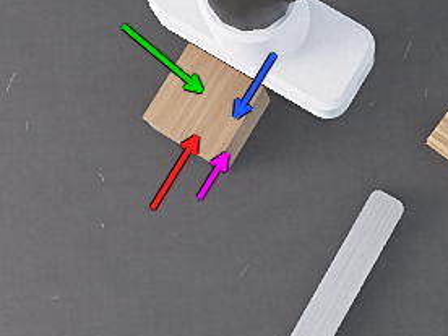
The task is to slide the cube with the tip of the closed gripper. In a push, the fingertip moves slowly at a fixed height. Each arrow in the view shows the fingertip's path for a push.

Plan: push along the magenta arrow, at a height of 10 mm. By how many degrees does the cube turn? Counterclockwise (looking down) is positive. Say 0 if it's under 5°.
7
